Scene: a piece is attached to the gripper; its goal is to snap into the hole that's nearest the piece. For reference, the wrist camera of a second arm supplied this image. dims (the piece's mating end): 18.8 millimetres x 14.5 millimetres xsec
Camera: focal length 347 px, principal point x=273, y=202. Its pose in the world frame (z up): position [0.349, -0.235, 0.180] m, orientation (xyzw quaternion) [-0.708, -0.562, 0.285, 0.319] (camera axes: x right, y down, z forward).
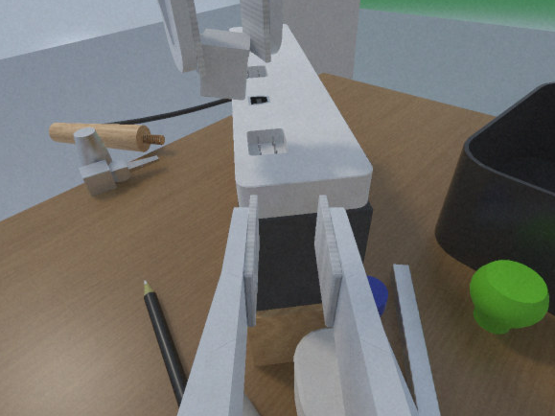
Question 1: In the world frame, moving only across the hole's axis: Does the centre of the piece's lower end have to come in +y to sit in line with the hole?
Yes
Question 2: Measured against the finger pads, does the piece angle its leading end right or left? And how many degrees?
10 deg left
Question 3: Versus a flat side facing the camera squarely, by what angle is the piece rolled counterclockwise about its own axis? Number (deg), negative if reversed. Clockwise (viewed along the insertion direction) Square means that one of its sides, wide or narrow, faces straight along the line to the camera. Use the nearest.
-3
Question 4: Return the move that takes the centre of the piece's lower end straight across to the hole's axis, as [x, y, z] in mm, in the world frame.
[0.6, 13.3, 0.0]
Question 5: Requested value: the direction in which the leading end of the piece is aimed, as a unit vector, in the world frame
[-0.01, -0.16, -0.99]
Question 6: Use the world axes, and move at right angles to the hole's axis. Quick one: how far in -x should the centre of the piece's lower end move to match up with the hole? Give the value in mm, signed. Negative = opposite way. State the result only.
-0.6
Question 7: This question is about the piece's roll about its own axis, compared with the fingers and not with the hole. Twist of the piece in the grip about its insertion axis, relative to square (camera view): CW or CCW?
CW
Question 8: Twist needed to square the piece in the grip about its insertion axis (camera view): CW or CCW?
CCW
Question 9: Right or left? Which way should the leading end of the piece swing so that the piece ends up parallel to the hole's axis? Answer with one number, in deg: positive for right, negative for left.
9
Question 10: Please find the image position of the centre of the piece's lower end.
x=224, y=88
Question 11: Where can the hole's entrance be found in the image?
x=266, y=141
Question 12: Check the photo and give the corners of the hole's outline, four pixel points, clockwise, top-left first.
x=246, y=131, x=282, y=128, x=289, y=152, x=249, y=156
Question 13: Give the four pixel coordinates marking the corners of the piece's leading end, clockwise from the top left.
x=206, y=76, x=246, y=81, x=245, y=100, x=199, y=96
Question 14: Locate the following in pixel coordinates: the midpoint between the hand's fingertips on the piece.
x=226, y=60
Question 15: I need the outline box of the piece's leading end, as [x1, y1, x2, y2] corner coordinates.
[199, 76, 246, 100]
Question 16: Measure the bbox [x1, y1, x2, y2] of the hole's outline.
[246, 128, 289, 156]
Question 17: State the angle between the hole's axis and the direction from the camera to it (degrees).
61
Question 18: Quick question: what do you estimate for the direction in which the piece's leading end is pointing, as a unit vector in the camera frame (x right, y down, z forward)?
[-0.12, 0.78, 0.61]
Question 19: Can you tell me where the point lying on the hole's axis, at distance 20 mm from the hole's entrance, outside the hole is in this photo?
x=263, y=90
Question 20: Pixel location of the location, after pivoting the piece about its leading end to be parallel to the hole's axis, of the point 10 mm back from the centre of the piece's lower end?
x=220, y=57
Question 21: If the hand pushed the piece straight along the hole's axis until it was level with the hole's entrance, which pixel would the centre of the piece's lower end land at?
x=232, y=145
